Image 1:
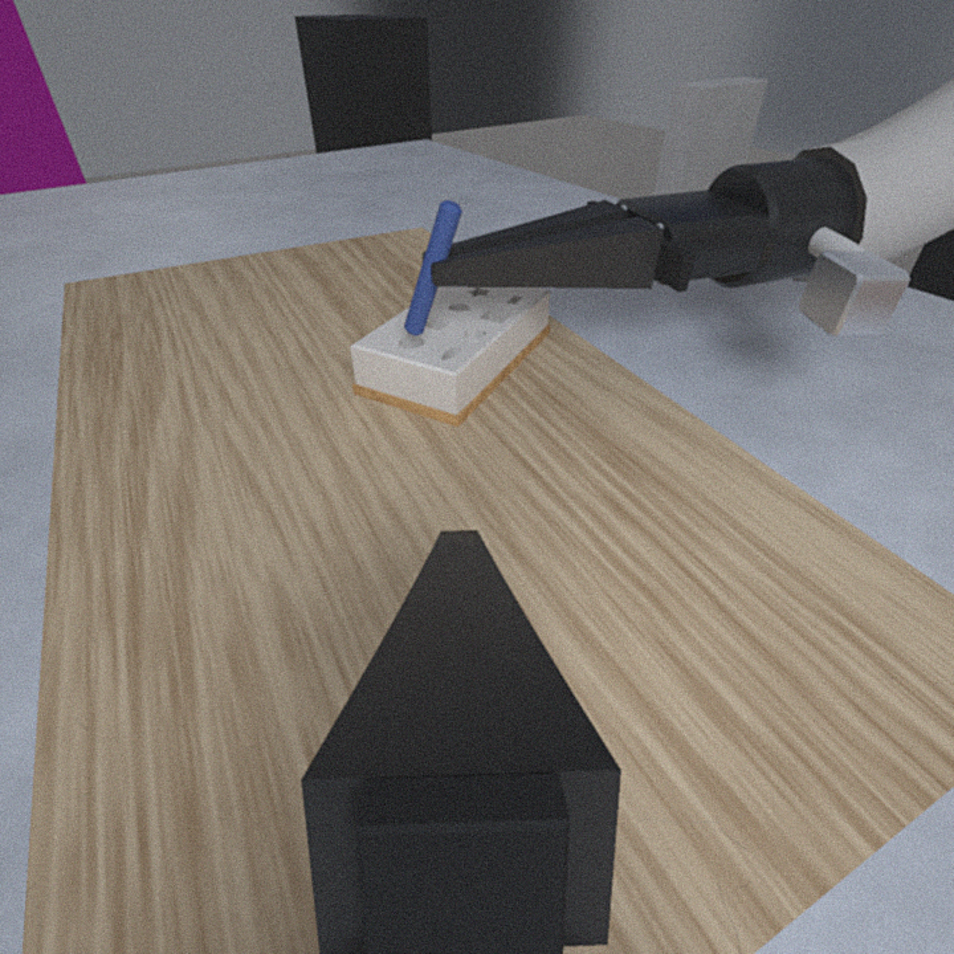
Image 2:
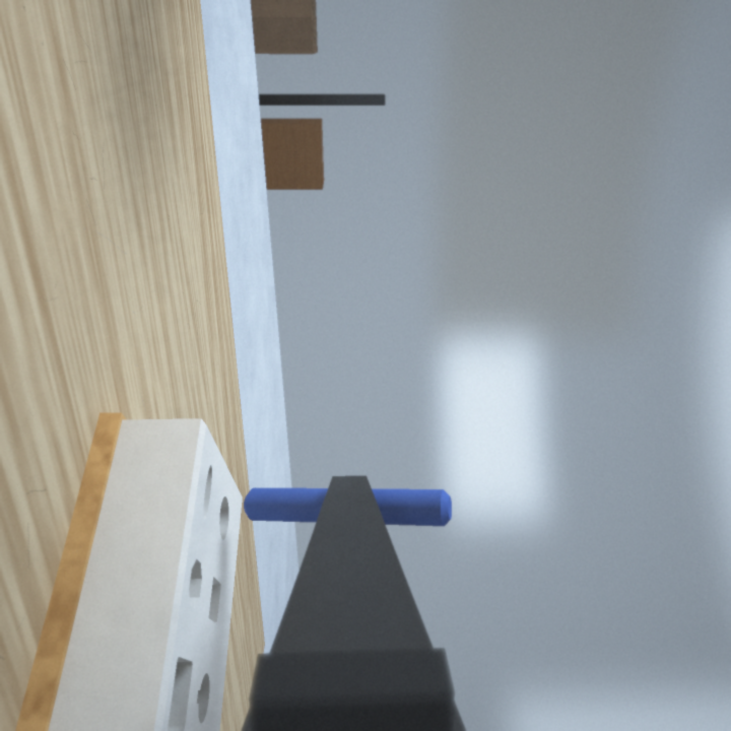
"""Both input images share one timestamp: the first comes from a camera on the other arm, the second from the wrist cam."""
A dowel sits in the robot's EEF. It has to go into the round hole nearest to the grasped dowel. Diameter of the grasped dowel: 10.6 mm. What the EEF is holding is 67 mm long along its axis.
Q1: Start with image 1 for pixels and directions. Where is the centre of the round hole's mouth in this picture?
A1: (411, 342)

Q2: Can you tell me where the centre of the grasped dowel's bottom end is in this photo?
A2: (412, 331)

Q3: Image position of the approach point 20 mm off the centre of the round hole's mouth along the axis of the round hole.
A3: (408, 306)

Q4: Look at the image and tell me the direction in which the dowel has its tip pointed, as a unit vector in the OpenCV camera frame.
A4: [-0.34, 0.71, 0.62]

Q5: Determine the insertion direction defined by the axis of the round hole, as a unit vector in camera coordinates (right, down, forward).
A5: [0.00, 0.76, 0.65]

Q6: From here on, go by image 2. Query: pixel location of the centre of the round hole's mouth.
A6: (224, 517)

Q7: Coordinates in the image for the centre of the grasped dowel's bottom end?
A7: (248, 503)

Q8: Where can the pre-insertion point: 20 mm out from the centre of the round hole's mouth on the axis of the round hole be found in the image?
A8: (284, 516)

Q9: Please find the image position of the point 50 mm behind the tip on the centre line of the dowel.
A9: (395, 506)

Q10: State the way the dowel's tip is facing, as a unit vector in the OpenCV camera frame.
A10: [-0.95, 0.06, 0.30]

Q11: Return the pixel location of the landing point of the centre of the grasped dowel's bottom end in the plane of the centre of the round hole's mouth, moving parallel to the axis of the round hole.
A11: (223, 504)

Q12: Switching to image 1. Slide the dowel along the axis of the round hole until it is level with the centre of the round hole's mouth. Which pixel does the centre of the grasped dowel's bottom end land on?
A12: (414, 346)

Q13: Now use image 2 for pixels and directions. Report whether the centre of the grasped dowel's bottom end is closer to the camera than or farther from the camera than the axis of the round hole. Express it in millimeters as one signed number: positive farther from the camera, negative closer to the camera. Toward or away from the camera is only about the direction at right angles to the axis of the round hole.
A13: -2.5

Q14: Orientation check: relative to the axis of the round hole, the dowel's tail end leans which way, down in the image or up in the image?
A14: down

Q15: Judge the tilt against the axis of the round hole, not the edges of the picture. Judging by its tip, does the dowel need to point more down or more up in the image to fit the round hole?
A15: down

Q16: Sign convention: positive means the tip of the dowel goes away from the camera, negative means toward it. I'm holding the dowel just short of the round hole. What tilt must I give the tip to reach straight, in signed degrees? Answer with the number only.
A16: -20

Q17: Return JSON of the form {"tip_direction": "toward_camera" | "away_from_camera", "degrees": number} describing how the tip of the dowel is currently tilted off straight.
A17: {"tip_direction": "away_from_camera", "degrees": 20}

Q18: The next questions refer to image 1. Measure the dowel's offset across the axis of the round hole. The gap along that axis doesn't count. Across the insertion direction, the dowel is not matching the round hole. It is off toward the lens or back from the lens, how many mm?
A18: Toward the lens, 4.9 mm.
